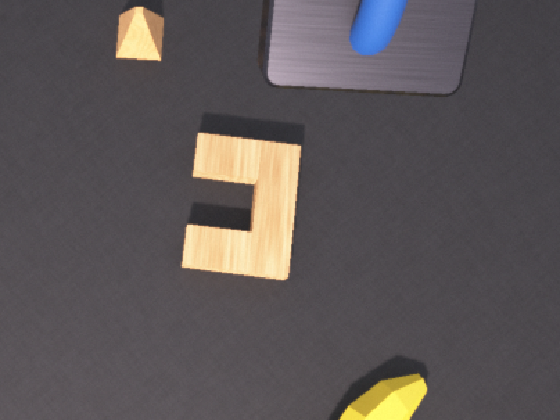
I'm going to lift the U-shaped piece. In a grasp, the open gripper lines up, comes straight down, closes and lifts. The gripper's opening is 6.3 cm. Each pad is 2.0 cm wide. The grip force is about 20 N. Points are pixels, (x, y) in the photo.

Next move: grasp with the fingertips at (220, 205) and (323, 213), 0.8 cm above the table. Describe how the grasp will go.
It's held firmly, and lifts cleanly.
